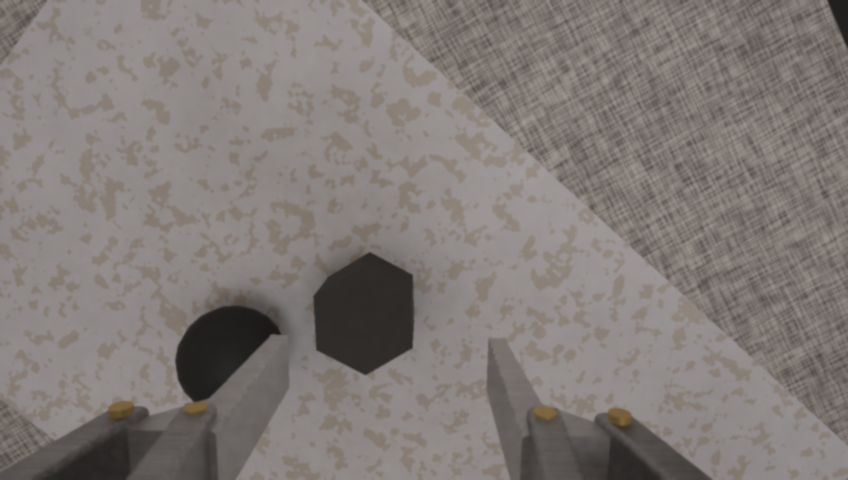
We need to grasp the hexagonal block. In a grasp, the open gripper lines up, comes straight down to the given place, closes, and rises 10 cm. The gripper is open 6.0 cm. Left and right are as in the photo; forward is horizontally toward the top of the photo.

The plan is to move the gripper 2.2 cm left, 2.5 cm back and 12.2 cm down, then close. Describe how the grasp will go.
It's held firmly, and lifts cleanly.

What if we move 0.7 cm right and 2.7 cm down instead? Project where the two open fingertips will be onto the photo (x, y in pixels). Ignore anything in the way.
(328, 332) and (499, 334)

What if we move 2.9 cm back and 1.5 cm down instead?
(303, 427) and (480, 429)

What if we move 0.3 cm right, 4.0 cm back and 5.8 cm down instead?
(335, 398) and (477, 400)

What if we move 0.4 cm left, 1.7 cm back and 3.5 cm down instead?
(304, 370) and (465, 372)
